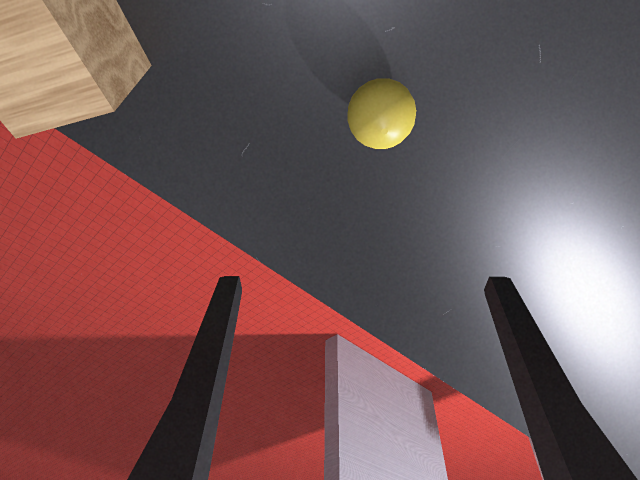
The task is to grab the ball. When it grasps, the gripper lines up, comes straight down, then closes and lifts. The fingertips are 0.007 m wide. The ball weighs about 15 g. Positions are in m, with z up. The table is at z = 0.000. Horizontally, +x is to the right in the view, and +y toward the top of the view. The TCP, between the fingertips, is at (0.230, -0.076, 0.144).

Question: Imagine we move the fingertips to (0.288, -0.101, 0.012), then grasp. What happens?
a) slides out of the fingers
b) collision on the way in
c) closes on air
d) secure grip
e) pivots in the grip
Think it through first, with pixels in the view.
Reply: Open fingertips: (383, 138) and (513, 137)
Their height above the table: 0.012 m
Way in: a finger hits the ball at (384, 148).
Answer: b

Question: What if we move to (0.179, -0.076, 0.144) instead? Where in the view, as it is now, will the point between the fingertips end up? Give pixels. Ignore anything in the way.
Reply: (193, 280)

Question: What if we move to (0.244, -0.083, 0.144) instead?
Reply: (405, 299)
